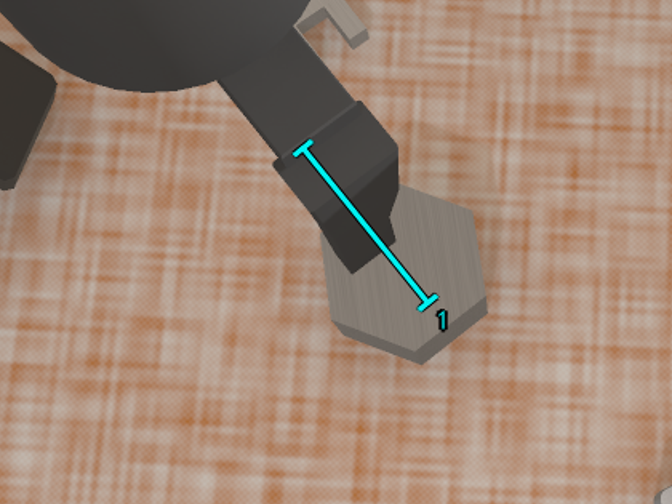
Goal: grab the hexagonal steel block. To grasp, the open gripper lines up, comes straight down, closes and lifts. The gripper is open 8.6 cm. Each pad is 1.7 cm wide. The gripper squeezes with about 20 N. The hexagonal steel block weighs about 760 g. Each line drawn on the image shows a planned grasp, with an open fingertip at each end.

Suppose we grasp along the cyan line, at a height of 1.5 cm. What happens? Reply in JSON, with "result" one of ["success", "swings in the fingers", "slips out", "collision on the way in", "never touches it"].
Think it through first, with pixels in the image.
Open fingertips: [302, 148] and [427, 302]
Way in: a finger hits the hexagonal steel block at [409, 307].
Answer: {"result": "collision on the way in"}
